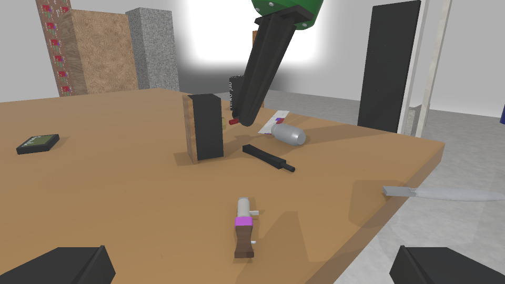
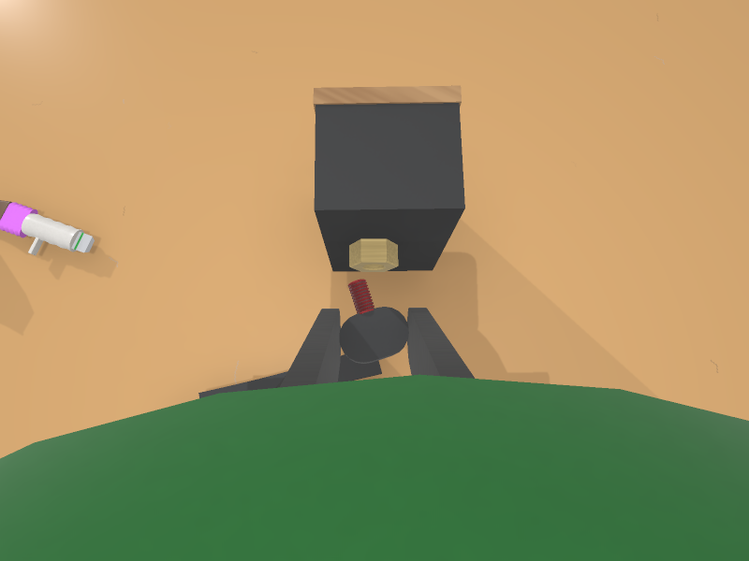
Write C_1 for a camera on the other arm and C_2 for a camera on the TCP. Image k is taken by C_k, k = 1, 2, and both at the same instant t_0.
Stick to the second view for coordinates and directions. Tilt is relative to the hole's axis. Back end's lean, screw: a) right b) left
a
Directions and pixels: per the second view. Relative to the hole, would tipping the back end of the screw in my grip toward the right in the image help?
No
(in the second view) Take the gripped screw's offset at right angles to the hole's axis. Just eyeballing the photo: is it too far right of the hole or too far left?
It's too far left.
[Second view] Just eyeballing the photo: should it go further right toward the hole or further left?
It should go further right.
